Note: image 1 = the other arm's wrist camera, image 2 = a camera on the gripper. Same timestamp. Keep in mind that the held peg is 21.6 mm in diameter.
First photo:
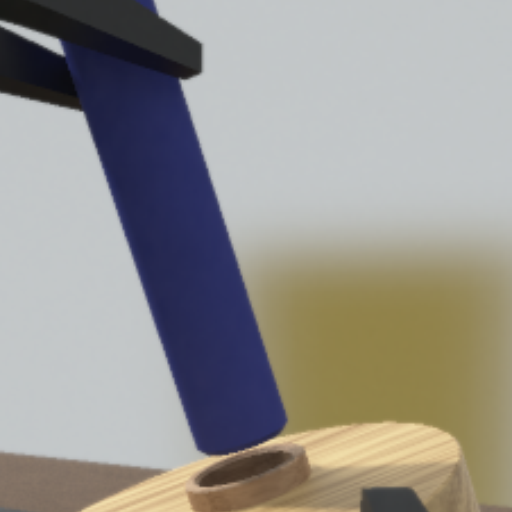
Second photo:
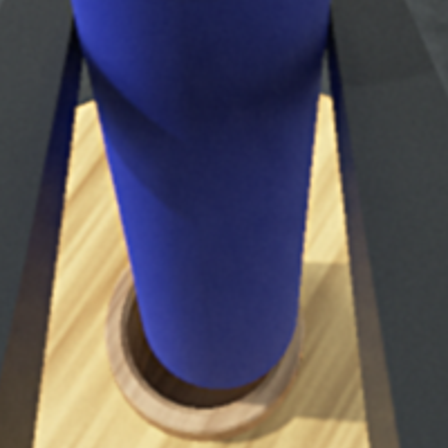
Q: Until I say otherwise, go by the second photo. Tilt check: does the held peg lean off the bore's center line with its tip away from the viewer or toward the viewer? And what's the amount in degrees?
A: 0.0°
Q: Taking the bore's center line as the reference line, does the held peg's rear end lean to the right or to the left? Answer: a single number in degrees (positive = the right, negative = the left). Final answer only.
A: 0.0
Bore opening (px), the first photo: (243, 465)
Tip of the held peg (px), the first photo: (244, 440)
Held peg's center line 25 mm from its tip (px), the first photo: (209, 335)
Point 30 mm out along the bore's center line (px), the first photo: (202, 341)
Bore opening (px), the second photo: (204, 325)
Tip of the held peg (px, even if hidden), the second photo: (220, 310)
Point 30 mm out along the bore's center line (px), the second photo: (197, 255)
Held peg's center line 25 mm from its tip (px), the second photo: (216, 250)
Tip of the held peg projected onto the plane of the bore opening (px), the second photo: (220, 322)
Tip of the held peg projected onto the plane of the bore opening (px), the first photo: (252, 464)
